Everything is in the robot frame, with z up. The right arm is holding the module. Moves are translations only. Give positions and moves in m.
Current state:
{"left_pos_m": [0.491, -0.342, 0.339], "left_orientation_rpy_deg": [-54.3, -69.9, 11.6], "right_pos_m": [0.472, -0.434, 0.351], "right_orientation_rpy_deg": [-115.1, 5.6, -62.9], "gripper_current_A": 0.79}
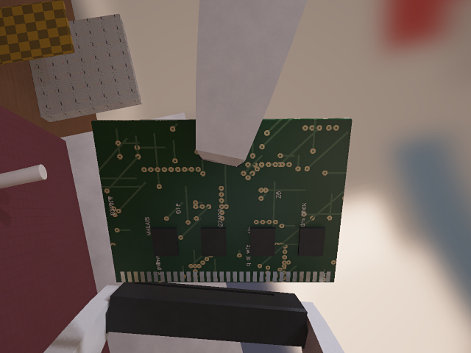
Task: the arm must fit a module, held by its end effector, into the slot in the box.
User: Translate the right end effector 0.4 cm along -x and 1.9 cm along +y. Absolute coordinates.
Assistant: [0.468, -0.415, 0.351]
